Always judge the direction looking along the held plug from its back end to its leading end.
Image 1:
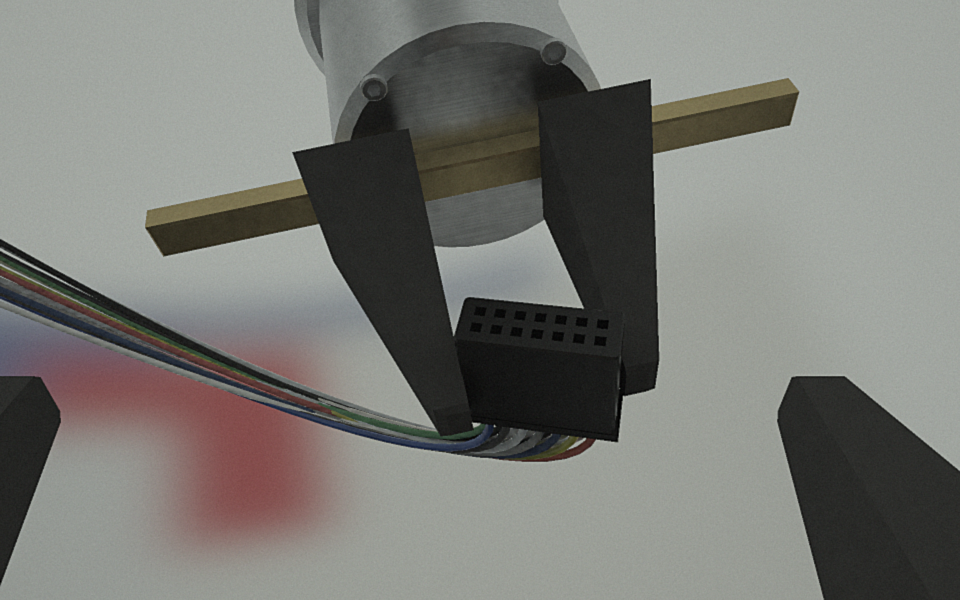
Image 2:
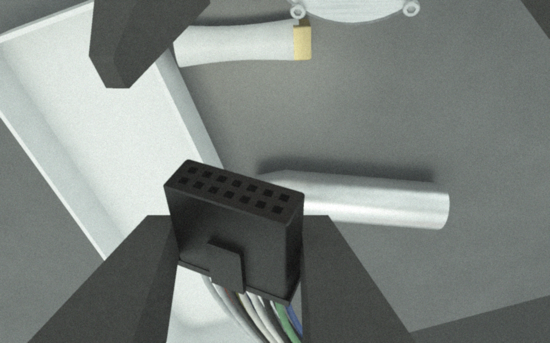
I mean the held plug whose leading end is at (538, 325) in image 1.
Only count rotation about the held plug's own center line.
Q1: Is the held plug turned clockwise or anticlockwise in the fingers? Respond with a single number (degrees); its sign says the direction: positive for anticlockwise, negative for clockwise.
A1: +23.1

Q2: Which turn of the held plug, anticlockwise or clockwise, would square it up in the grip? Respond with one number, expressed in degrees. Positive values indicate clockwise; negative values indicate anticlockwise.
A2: +23.1

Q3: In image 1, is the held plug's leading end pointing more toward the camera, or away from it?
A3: Toward
